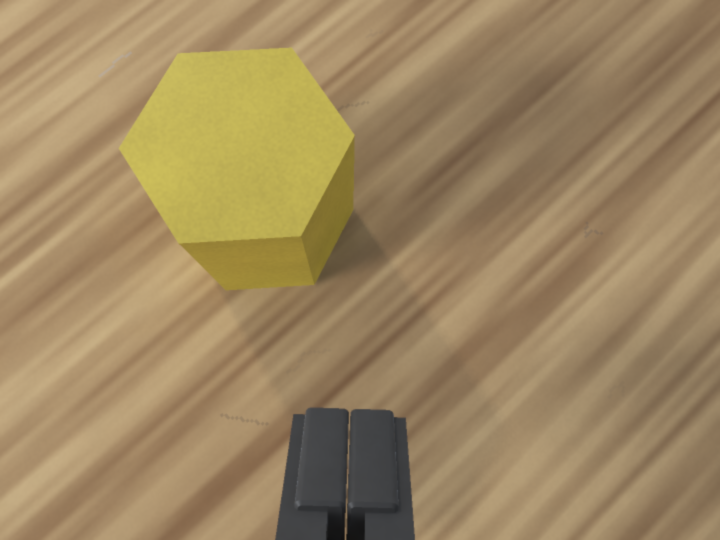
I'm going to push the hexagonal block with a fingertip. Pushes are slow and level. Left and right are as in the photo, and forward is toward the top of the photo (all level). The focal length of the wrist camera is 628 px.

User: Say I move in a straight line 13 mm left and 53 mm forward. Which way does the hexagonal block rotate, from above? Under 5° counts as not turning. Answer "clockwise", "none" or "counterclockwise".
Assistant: counterclockwise

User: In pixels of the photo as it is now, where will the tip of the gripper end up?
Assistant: (281, 158)

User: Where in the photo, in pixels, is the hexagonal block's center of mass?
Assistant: (254, 183)

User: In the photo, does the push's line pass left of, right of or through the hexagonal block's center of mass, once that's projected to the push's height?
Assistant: Right of it

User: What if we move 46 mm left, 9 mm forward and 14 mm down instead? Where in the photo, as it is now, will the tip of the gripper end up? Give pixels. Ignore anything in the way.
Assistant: (108, 398)

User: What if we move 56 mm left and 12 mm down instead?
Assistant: (49, 448)

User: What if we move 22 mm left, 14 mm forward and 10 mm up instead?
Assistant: (209, 361)
